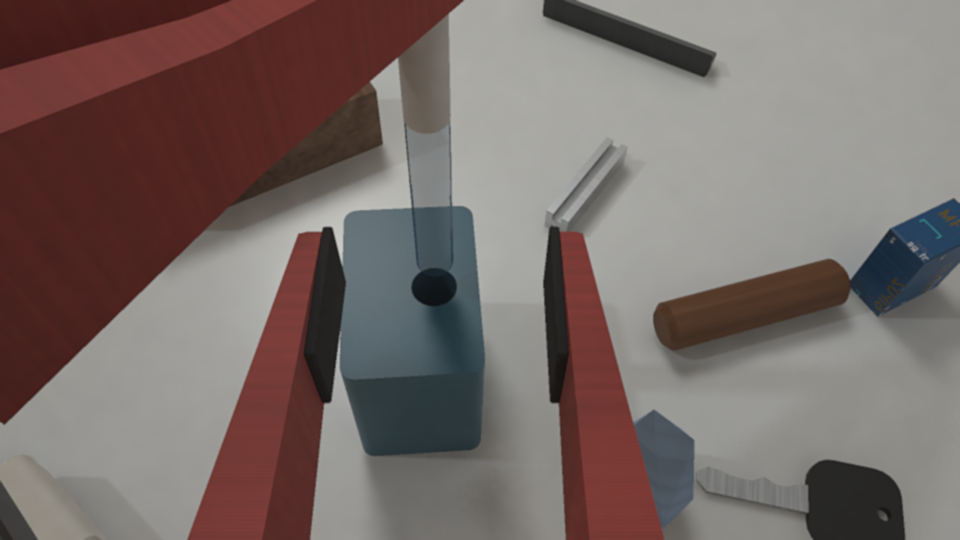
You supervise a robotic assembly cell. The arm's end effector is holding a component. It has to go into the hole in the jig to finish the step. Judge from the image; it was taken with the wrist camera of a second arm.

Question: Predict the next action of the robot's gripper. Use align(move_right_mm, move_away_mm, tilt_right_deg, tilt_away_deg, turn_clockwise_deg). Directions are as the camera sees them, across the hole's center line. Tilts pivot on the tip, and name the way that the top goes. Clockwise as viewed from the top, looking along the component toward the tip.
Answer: align(-0.6, -0.5, 0, 0, 0)

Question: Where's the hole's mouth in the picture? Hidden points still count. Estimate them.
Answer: (434, 286)

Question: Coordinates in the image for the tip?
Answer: (435, 262)

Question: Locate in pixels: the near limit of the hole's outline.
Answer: (435, 306)

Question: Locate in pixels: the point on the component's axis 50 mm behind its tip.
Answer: (427, 122)

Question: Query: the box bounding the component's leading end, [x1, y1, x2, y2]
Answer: [418, 249, 451, 276]

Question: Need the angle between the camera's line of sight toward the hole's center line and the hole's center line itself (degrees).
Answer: 32.8°

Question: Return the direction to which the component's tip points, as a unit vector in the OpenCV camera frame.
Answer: [-0.02, 0.55, 0.84]

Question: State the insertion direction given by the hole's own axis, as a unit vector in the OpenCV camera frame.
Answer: [-0.02, 0.55, 0.84]

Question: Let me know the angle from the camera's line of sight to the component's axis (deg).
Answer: 34.7°

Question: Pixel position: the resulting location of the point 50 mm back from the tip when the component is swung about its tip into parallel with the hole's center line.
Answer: (427, 122)

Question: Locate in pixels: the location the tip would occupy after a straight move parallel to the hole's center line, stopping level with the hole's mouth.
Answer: (436, 285)

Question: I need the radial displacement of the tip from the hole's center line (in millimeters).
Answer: 0.8 mm
